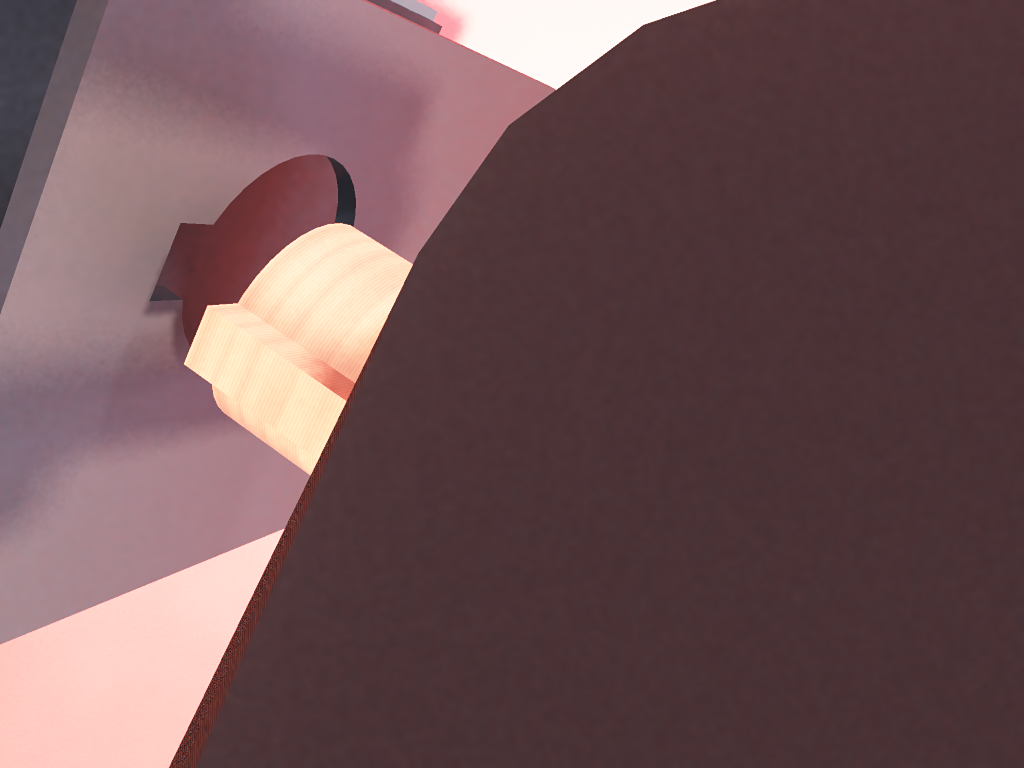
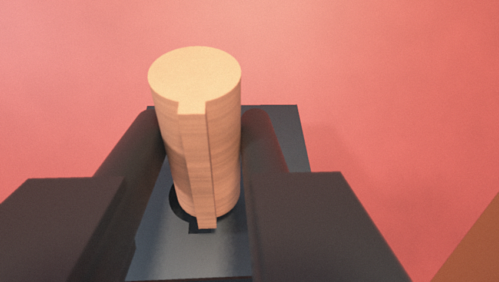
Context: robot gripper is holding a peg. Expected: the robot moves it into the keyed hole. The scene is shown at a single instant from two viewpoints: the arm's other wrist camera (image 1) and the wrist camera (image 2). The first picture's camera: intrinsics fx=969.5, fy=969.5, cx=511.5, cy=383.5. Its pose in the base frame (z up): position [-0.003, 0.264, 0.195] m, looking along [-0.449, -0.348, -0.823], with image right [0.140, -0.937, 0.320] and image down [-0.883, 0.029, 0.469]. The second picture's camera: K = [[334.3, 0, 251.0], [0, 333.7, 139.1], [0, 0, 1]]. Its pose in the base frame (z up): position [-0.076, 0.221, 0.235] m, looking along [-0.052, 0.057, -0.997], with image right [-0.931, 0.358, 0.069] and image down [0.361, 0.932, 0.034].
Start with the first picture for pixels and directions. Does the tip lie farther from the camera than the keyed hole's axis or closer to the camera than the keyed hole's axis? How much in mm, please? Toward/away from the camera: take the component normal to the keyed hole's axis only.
Closer, 1.6 mm

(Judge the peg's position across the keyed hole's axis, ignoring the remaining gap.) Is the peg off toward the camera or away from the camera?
toward the camera

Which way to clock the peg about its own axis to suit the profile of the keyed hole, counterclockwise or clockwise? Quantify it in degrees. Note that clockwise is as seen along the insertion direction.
0°

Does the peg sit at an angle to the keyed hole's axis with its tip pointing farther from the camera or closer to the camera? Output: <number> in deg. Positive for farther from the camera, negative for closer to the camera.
-1

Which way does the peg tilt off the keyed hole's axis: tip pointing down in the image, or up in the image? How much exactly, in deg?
Down, 1°

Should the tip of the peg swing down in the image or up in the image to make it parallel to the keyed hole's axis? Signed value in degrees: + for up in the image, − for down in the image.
1

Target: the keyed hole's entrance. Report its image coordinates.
[275, 262]

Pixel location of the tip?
[296, 323]

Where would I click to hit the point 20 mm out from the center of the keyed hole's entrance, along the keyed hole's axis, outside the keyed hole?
[387, 339]

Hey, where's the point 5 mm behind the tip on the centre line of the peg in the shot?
[325, 343]

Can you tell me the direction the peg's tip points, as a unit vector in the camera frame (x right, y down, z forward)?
[-0.81, -0.52, 0.26]

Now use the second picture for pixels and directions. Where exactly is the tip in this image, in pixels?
[208, 190]

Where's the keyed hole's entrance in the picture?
[201, 194]

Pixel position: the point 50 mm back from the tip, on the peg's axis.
[199, 113]

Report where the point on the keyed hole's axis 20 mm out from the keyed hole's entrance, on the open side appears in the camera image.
[198, 170]

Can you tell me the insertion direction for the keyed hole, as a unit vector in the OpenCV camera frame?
[-0.04, 0.65, 0.76]

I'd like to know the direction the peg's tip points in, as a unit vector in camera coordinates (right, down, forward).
[-0.03, 0.67, 0.74]

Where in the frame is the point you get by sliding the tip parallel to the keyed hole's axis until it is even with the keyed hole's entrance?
[209, 199]

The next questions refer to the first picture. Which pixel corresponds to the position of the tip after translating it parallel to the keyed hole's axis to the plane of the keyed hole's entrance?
[248, 290]
